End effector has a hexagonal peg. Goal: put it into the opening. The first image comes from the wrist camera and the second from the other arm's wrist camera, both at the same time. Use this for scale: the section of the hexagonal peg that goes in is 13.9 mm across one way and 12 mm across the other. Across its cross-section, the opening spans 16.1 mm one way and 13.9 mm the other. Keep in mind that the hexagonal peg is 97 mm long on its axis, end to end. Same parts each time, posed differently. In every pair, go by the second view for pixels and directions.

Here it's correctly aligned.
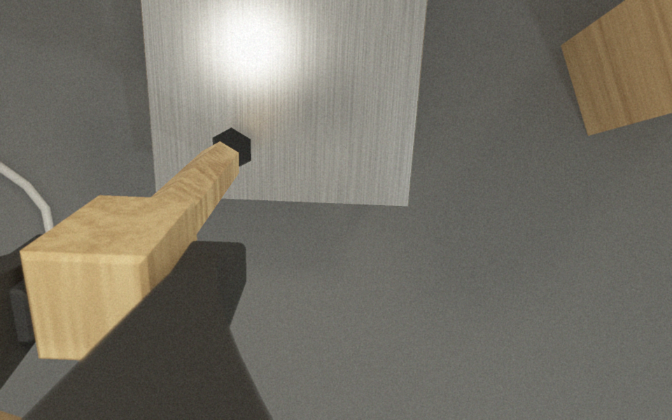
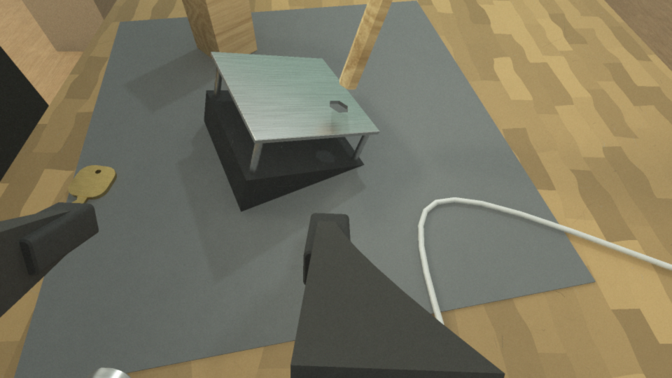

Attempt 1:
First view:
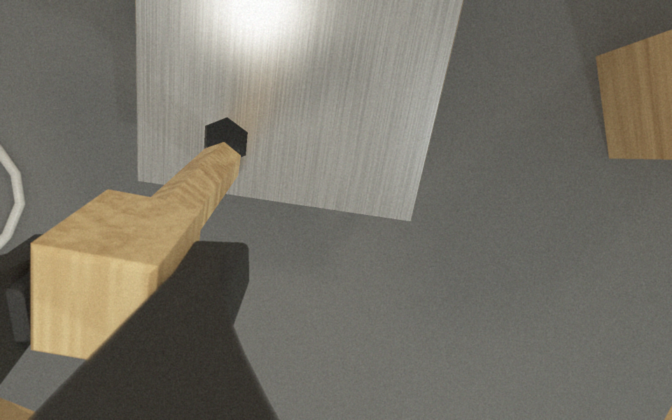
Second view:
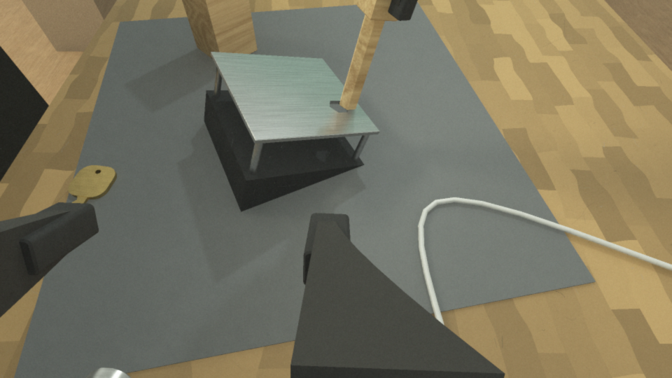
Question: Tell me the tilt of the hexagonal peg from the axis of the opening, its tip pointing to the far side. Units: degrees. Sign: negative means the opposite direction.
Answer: +3.6
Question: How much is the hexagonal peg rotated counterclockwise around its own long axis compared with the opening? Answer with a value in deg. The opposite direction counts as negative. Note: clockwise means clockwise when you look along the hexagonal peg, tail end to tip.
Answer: -2.5
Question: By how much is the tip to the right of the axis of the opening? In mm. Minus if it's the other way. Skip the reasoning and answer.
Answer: +5.6
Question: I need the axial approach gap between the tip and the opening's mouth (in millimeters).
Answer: 1.3

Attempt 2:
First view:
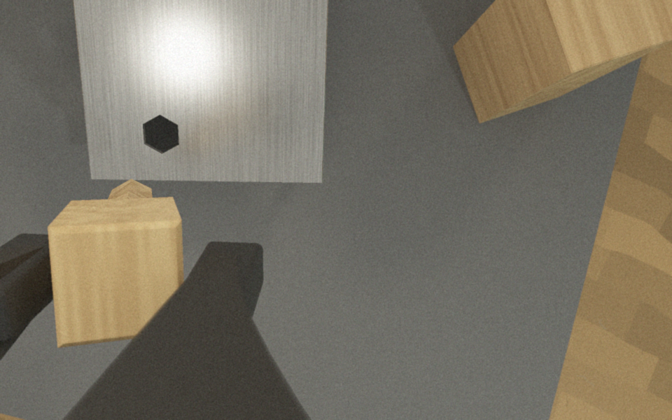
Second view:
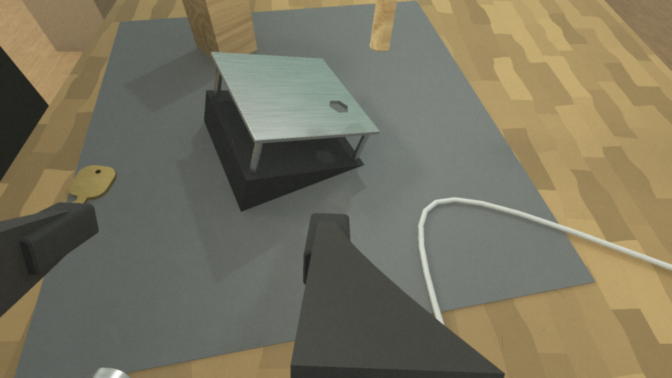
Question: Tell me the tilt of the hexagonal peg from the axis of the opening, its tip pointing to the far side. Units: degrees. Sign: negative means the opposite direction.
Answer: -6.2
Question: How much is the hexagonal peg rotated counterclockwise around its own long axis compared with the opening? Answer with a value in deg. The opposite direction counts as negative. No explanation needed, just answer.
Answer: 0.0
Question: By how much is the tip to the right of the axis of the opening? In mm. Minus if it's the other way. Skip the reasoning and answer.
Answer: +10.7
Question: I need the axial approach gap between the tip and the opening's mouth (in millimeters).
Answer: 45.7
